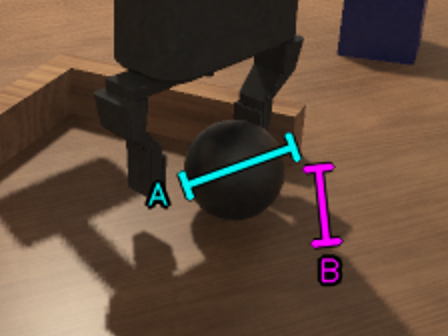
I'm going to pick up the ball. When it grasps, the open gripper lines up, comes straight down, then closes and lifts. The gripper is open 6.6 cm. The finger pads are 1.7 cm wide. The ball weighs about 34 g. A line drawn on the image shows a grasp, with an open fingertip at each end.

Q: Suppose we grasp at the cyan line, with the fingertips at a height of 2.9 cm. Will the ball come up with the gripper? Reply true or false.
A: true
